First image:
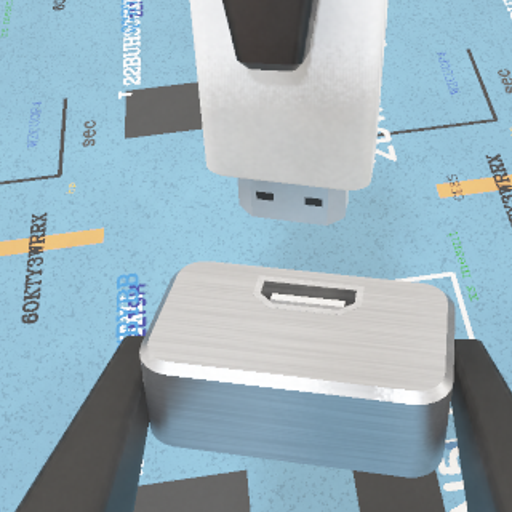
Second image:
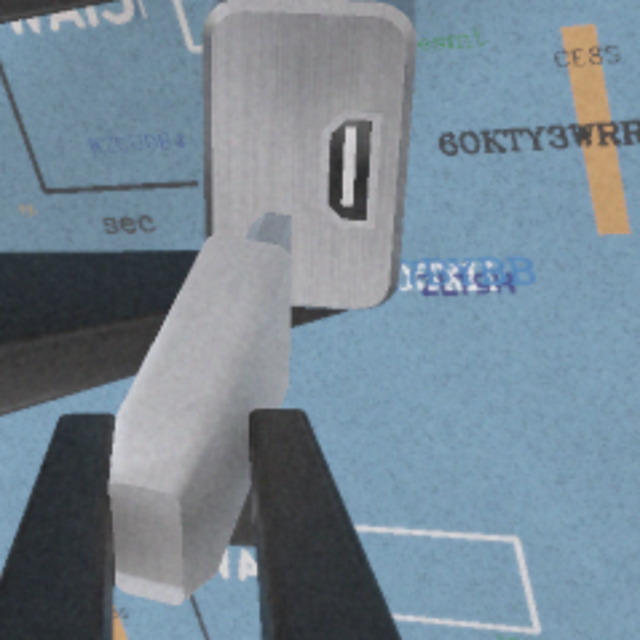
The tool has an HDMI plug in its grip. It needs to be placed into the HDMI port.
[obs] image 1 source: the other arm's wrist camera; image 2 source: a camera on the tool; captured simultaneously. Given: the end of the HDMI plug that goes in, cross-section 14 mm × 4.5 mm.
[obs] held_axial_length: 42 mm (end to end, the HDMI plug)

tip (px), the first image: (292, 210)
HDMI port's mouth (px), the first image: (307, 296)
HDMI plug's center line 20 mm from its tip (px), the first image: (291, 88)
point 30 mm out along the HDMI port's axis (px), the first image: (308, 122)
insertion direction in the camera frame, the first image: [0.00, 0.84, 0.55]
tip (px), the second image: (271, 262)
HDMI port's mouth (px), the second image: (348, 170)
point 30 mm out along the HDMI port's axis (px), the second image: (339, 322)
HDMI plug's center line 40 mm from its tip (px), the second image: (154, 527)
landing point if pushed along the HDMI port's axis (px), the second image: (284, 161)
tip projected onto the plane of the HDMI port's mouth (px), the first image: (293, 330)
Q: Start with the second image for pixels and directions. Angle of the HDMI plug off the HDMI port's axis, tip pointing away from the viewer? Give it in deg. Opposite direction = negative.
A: -2.5
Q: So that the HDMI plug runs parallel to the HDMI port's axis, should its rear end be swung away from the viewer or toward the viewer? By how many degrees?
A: toward, 2.5 degrees
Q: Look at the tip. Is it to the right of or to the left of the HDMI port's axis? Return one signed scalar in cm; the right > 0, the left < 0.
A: -0.79
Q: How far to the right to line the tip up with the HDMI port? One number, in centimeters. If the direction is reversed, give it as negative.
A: 0.79
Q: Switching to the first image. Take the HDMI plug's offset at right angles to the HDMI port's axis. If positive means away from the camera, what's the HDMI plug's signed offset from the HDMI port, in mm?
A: -7.6 mm
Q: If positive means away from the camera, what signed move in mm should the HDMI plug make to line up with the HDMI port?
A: +7.6 mm
